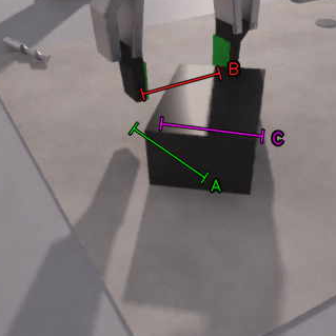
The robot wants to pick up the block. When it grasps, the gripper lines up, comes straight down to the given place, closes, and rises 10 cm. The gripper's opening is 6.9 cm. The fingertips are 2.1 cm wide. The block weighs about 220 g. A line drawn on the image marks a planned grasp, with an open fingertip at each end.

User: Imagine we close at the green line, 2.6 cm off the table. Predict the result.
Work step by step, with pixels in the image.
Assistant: Open fingertips: (133, 128) and (204, 177)
Way in: clear.
The fingers overlap it by 1.3 cm from their tips.
They meet a corner or a slope.
That's too steep for friction to hold.
Answer: It slips out as the fingers close.
